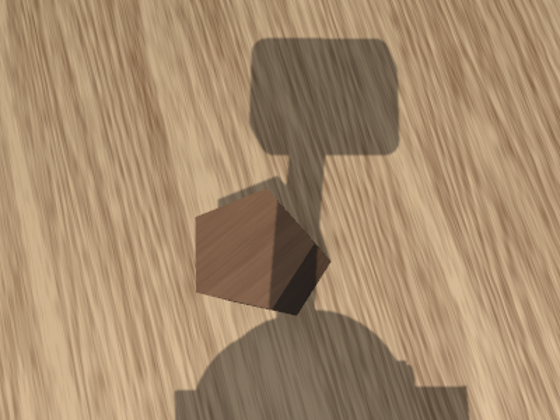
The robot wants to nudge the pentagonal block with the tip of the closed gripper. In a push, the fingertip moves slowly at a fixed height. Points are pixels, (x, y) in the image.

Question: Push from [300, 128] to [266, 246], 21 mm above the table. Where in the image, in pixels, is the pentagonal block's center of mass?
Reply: [264, 258]

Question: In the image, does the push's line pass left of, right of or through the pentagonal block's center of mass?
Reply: Through it

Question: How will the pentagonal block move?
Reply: It slides along with almost no turn.
